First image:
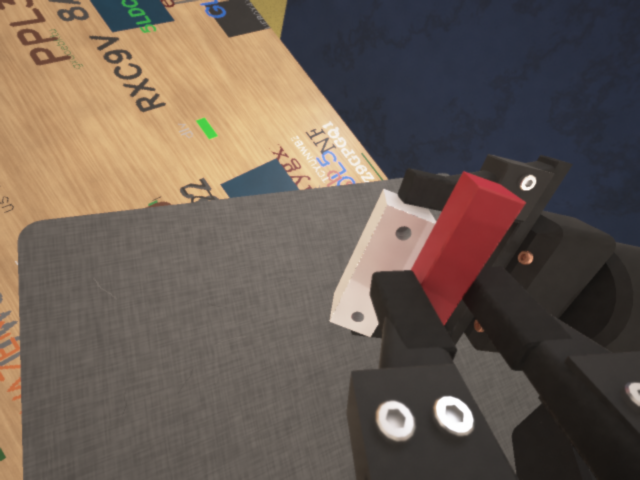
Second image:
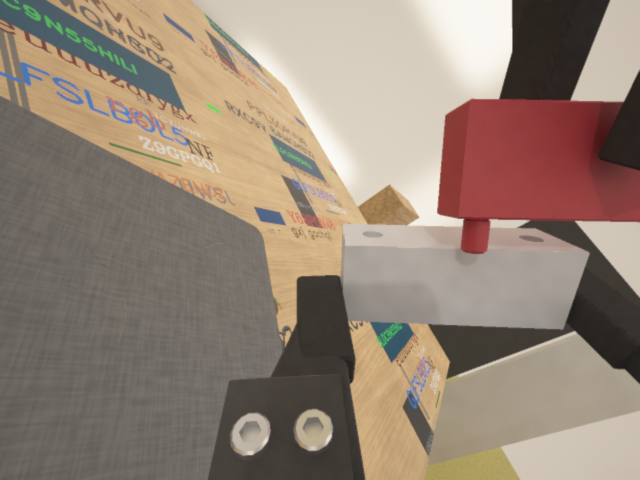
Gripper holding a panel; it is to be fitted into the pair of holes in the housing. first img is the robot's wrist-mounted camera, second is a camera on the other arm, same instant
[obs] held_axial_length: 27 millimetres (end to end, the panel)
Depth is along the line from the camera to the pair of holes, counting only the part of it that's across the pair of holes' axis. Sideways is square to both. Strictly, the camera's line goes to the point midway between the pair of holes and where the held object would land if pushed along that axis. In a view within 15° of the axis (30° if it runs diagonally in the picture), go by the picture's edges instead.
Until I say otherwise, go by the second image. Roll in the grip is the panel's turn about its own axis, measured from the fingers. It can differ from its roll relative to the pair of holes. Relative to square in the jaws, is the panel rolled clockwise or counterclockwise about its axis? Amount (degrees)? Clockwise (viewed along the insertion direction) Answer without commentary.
18° clockwise

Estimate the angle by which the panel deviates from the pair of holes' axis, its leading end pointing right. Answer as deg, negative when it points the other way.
5

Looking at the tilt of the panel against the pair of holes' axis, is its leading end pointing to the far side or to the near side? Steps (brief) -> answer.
If it were straight, the panel would be seen about 74° from end-on
It's seen about 81° from end-on
Its rear end leans 81 - 74 = 7° to the far side, so its leading end points to the near side
Final answer: Near side

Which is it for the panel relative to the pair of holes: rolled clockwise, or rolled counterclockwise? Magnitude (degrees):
3° counterclockwise
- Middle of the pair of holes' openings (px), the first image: [378, 278]
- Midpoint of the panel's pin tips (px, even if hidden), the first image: [435, 247]
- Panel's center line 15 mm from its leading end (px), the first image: [438, 267]
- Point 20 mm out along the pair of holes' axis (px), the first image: [381, 316]
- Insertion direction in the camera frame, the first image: [0.14, -0.42, 0.90]
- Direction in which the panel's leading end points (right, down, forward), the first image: [0.30, -0.35, 0.89]
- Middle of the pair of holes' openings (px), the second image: [451, 236]
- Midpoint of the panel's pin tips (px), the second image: [566, 253]
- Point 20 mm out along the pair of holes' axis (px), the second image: [466, 148]
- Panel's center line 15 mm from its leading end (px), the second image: [579, 176]
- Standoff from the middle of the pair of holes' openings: 0.5 mm
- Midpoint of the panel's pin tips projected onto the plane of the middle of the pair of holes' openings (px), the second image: [565, 256]
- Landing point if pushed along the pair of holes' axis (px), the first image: [434, 246]
